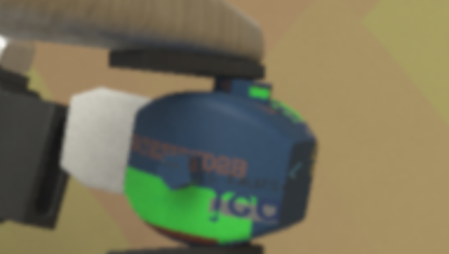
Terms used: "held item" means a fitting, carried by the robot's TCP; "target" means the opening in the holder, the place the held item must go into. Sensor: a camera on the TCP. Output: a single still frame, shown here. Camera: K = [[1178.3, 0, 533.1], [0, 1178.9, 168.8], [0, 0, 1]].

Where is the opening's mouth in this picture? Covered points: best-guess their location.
[55, 166]

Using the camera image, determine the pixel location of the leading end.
[69, 131]

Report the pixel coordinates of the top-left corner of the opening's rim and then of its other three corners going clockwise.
[60, 116], [76, 120], [49, 217], [33, 213]

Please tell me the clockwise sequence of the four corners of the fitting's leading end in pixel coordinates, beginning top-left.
[71, 96], [78, 96], [66, 166], [60, 167]

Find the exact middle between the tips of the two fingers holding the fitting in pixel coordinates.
[248, 161]

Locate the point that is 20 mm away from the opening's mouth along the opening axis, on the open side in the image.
[141, 188]

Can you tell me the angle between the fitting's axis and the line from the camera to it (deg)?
59.8

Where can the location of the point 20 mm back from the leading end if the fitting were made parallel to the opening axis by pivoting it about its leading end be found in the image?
[156, 150]

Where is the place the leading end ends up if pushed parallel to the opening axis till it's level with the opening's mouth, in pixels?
[64, 130]

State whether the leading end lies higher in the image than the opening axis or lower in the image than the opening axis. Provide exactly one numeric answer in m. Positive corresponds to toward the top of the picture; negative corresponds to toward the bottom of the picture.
0.0052

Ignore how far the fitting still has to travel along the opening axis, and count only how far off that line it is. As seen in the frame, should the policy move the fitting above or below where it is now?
Below

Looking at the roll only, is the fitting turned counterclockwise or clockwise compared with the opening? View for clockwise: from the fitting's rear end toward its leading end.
Counterclockwise

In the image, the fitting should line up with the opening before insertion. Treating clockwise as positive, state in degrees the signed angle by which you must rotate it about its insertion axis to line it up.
+11.0°

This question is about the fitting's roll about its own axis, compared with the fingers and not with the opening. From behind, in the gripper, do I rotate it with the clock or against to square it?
with

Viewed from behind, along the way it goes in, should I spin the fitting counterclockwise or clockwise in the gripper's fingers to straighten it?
clockwise

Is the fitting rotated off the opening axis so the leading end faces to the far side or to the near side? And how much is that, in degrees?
27.0° to the near side
